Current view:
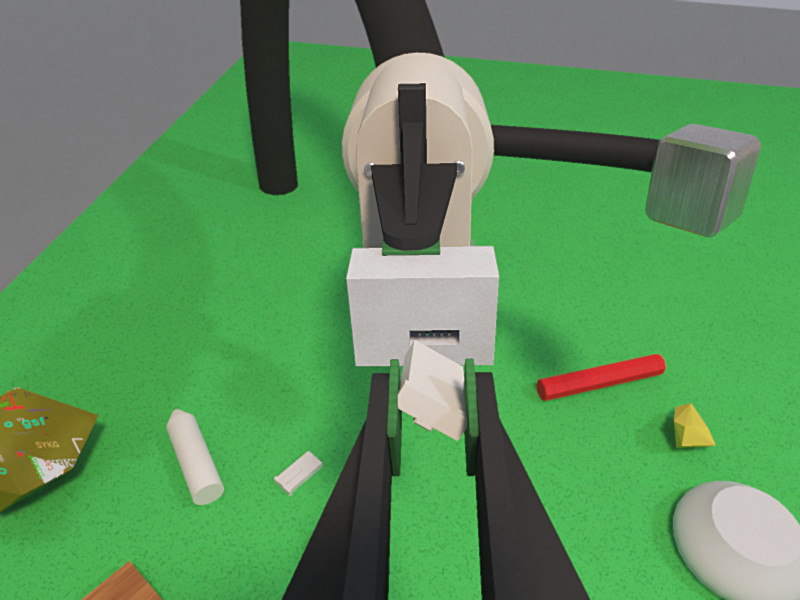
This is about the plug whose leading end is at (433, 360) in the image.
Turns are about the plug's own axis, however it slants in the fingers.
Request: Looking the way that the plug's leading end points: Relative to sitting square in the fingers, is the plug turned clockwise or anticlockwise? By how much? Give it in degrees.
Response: clockwise, 31°

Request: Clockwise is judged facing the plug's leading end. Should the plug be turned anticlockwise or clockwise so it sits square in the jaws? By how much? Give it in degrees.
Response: clockwise, 31°

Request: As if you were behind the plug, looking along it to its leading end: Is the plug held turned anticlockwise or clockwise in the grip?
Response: clockwise

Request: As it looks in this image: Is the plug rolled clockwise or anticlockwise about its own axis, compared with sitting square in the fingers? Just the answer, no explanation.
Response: clockwise
